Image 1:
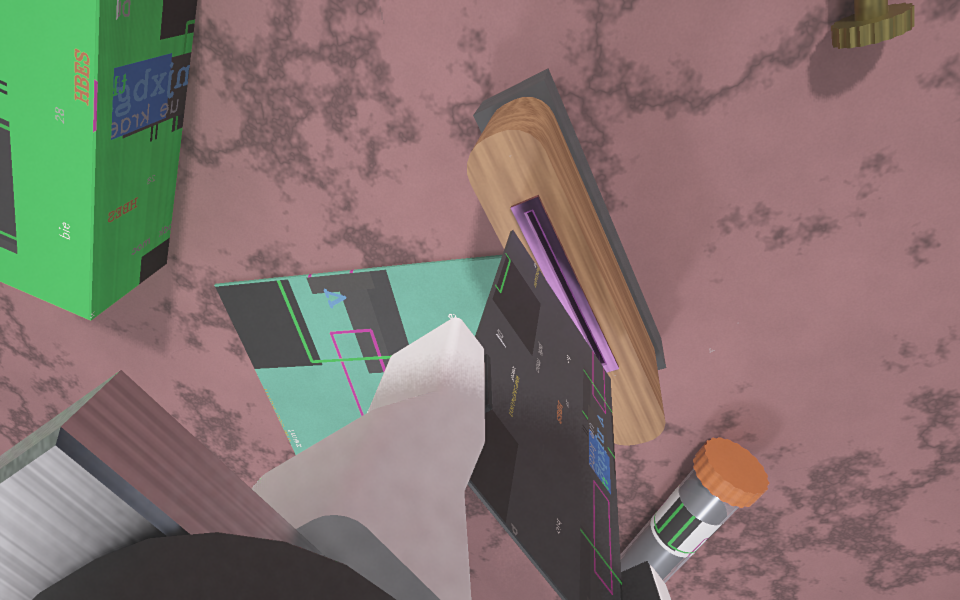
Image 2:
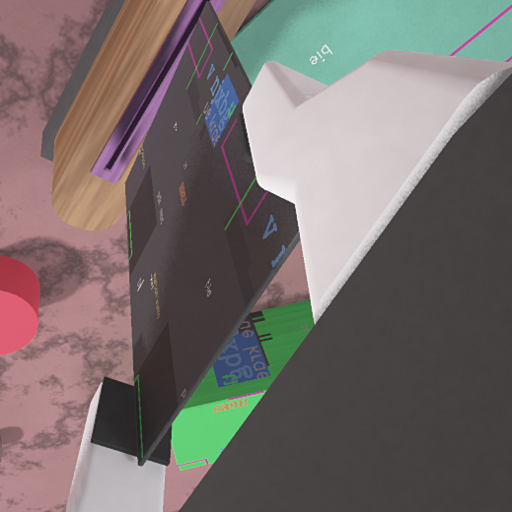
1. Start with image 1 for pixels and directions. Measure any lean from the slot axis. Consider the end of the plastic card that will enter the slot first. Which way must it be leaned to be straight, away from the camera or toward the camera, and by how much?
Toward the camera, 4°
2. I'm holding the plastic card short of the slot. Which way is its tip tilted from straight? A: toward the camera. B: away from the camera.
B
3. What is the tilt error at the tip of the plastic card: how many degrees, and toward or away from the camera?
4° away from the camera
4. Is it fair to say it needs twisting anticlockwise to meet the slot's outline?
No
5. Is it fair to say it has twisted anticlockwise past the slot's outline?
Yes
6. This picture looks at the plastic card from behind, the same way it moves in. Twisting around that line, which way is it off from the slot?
Counterclockwise.
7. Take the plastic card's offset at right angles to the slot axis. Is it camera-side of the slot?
No.
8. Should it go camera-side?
Yes.
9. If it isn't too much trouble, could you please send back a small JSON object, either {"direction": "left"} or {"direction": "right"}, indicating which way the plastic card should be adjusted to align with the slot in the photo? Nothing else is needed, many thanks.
{"direction": "right"}
